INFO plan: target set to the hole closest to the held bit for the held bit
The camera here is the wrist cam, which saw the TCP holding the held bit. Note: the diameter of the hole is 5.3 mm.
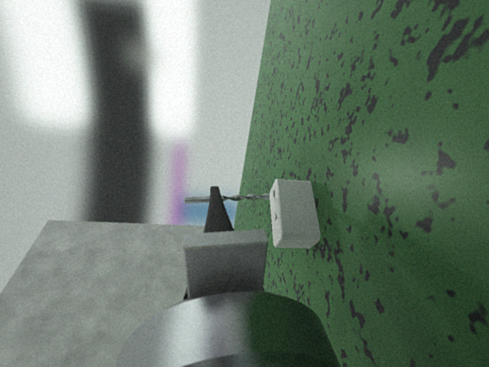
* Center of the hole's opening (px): (273, 193)
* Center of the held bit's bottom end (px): (269, 196)
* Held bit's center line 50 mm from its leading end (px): (196, 199)
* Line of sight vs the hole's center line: 76°
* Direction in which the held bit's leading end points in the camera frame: [0.99, -0.04, 0.15]
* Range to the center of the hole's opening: 17.2 cm
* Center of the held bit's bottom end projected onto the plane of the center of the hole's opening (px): (273, 196)
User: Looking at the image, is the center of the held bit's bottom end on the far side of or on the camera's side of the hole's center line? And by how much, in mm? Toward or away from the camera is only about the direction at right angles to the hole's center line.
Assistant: Can't tell exactly from this view: somewhere between 4 mm to the camera's side and 9 mm to the far side. I'd look again from closer, or from another side.
